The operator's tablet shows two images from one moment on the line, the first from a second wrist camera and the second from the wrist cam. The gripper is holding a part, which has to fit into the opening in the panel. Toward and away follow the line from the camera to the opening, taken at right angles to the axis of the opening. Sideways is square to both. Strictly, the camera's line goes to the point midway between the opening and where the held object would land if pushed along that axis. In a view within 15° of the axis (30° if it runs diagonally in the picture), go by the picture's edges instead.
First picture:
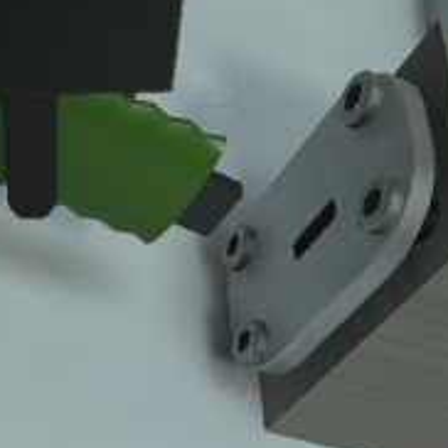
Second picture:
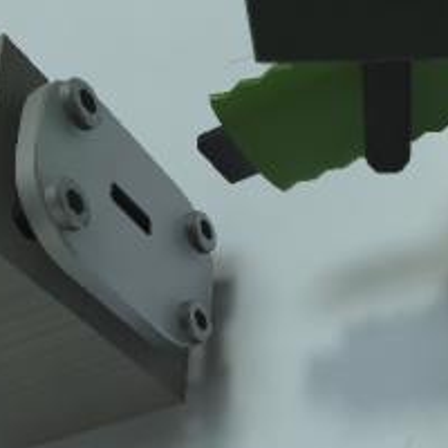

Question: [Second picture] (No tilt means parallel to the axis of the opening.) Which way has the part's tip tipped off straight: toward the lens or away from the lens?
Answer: Away from the lens, by 4°.
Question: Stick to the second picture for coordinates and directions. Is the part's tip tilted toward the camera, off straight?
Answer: No.
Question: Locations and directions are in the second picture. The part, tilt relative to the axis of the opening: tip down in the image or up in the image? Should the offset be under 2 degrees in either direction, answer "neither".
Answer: neither
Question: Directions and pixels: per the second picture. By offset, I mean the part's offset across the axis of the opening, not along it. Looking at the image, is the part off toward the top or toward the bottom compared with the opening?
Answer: It's off toward the top of the image.
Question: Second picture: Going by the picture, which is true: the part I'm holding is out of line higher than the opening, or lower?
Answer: higher
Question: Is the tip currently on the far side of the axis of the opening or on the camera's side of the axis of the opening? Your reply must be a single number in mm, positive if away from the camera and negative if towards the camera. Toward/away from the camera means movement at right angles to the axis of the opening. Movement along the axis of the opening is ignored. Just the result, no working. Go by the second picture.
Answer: 2
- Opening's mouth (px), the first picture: x=314, y=230
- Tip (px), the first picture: x=224, y=210
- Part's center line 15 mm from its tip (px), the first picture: x=119, y=165
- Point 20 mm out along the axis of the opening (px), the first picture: x=179, y=184
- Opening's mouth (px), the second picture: x=131, y=209
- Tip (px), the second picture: x=214, y=160
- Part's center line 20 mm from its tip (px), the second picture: x=340, y=106
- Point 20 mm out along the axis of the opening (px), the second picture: x=252, y=162
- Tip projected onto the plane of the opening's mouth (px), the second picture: x=130, y=194
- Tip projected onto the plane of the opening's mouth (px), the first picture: x=318, y=242
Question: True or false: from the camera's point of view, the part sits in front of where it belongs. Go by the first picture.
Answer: True
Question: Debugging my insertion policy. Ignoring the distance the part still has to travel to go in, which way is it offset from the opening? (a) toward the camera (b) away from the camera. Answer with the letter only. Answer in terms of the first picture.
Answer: a
